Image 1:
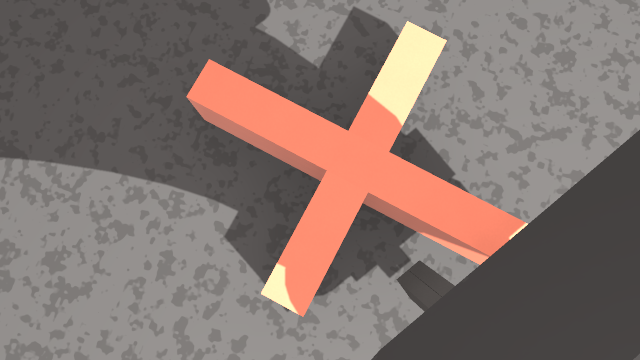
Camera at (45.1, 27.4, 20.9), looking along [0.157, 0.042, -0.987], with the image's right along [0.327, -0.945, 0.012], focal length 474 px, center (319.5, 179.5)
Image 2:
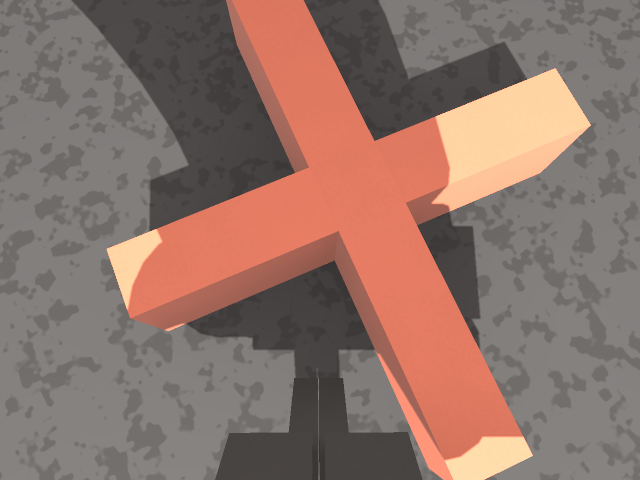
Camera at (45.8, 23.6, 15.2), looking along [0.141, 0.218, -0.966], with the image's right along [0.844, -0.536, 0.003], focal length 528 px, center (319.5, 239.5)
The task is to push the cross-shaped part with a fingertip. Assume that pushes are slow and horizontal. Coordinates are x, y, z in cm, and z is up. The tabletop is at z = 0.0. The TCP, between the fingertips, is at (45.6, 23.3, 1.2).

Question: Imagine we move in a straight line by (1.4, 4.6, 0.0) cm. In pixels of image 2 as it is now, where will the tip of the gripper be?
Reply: (271, 222)

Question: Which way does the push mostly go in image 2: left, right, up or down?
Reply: up

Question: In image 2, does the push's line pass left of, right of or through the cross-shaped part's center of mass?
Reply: Left of it

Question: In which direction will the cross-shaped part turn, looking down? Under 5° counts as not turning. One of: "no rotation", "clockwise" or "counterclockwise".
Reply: clockwise
